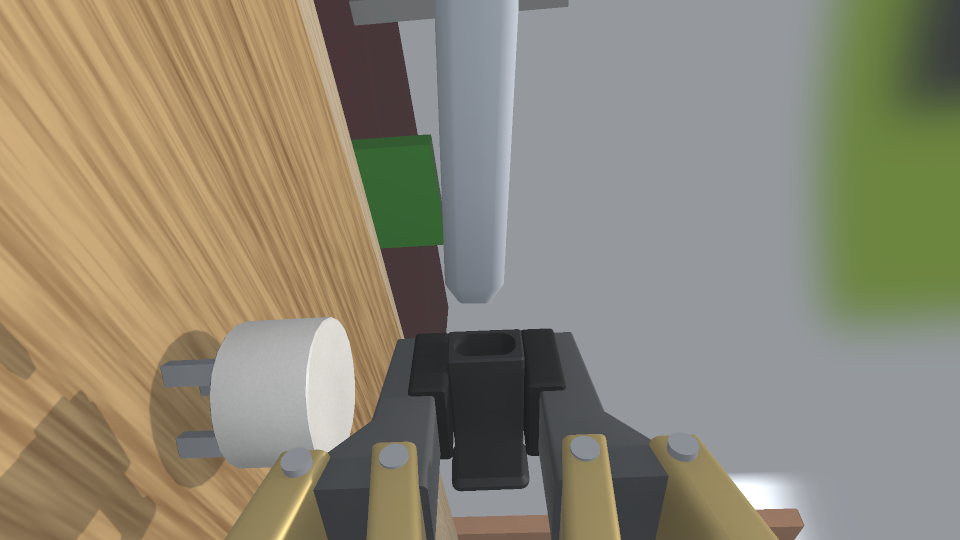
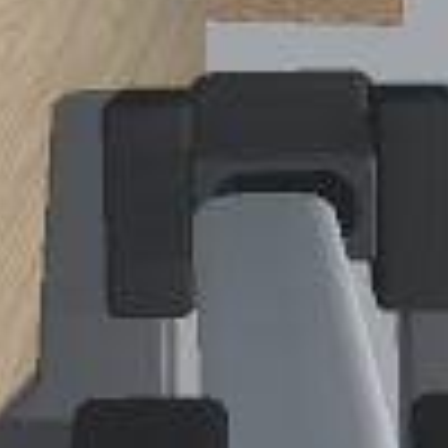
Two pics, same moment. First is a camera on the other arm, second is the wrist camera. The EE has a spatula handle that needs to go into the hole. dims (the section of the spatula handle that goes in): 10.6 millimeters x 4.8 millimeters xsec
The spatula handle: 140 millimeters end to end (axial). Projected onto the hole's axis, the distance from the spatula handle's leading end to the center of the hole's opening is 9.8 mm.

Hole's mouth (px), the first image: [484, 344]
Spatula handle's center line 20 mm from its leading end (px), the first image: [475, 206]

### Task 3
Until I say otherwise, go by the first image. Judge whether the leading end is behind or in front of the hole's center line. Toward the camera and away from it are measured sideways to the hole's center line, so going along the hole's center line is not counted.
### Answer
Behind

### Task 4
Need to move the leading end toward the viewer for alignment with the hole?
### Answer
Yes

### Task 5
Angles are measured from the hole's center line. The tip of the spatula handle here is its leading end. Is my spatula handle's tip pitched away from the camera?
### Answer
Yes.
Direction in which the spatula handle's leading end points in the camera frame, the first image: [-0.01, 0.77, 0.64]
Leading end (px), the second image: [262, 211]
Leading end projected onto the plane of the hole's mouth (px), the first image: [476, 338]
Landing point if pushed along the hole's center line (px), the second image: [262, 188]
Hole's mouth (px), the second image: [283, 210]
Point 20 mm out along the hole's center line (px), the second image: [284, 263]

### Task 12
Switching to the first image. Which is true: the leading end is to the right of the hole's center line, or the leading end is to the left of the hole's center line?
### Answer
Left

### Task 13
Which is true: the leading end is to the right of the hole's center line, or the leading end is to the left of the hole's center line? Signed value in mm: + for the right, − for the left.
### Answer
-1.6
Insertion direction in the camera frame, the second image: [-0.02, -0.16, 0.99]
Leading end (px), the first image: [474, 298]
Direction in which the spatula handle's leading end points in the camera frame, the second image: [-0.06, -0.24, 0.97]
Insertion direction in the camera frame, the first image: [0.04, 0.82, 0.57]
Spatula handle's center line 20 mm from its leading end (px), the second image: [275, 294]

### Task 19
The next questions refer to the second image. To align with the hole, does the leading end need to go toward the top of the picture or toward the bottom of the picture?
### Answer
Down

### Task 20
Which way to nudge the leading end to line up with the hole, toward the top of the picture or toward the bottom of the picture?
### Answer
Down
